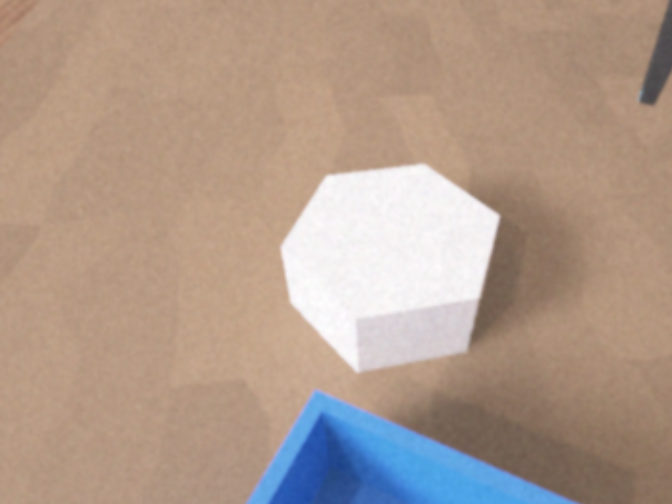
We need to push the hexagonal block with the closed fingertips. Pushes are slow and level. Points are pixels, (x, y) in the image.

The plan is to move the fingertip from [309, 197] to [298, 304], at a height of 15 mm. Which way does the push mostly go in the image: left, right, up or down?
down

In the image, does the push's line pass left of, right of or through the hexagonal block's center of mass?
Left of it

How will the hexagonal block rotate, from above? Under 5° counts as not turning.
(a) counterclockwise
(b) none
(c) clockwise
a
